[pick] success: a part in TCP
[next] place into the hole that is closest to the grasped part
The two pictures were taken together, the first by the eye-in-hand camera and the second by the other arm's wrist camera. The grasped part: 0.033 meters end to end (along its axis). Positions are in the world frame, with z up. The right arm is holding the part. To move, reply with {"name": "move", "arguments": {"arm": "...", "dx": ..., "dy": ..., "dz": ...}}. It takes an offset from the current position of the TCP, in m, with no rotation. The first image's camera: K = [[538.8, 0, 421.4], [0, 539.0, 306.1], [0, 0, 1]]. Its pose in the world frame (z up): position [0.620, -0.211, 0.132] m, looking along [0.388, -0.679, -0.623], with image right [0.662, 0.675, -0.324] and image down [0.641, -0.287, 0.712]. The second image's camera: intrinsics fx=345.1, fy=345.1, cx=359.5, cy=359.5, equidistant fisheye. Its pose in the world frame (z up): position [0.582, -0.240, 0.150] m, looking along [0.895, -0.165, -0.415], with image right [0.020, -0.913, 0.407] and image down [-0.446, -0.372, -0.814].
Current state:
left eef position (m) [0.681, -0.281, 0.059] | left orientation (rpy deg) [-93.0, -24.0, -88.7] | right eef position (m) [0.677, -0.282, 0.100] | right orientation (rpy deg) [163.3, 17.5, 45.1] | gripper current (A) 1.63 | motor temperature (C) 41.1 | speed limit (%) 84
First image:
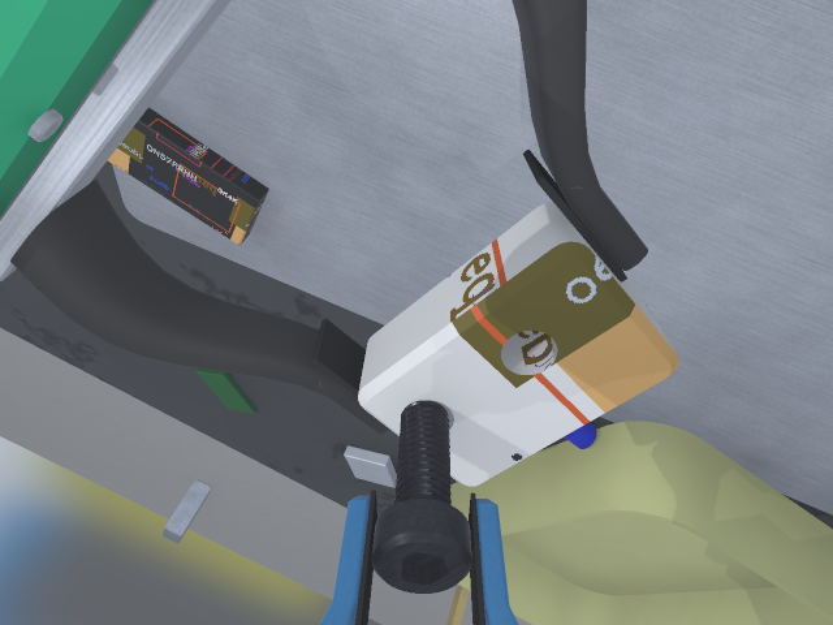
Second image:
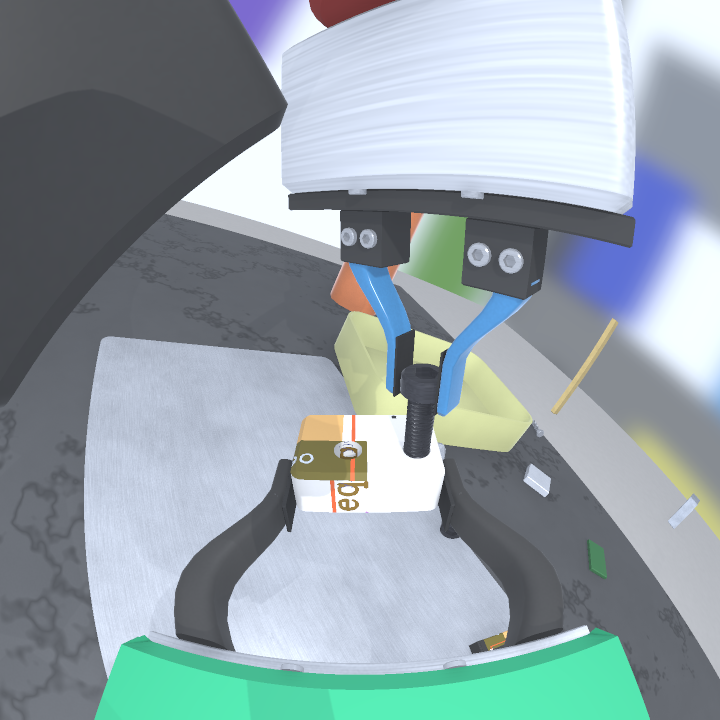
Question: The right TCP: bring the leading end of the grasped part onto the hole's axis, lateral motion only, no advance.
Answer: {"name": "move", "arguments": {"arm": "right", "dx": 0.001, "dy": 0.000, "dz": 0.000}}
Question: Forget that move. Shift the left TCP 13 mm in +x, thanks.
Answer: {"name": "move", "arguments": {"arm": "left", "dx": 0.013, "dy": 0.000, "dz": 0.000}}
